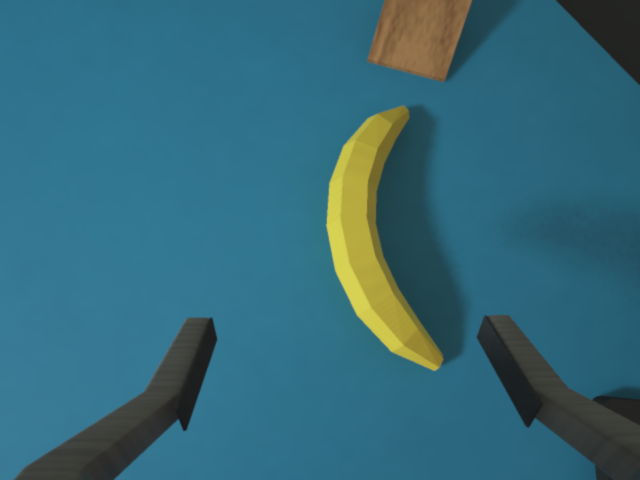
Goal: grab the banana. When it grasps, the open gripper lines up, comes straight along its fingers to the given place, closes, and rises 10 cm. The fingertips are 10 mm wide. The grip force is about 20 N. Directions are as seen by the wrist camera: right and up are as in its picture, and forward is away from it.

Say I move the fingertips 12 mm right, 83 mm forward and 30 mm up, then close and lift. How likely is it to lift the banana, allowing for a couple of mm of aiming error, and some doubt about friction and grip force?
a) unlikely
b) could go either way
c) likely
b

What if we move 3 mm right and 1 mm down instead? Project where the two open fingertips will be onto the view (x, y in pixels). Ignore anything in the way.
[225, 330] and [490, 328]

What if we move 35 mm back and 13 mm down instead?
[164, 429] and [556, 425]

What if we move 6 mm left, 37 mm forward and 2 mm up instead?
[229, 300] and [426, 299]
